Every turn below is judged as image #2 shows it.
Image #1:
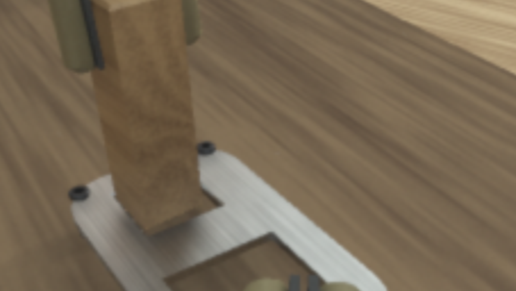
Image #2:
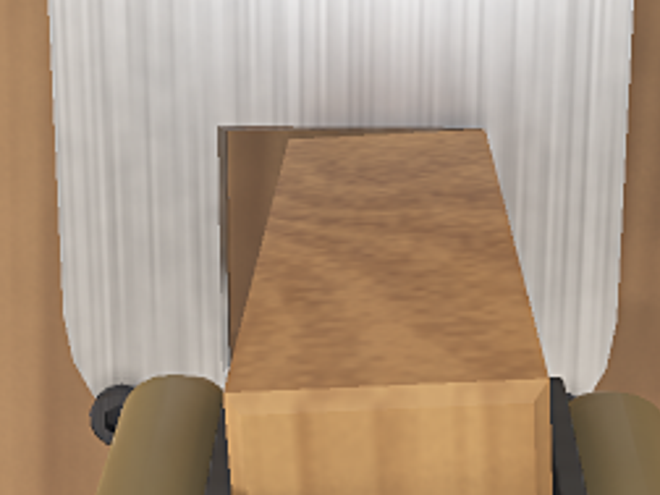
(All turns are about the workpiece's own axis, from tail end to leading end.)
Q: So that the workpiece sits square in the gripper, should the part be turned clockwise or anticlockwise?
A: clockwise
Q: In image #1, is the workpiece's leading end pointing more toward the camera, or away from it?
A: away
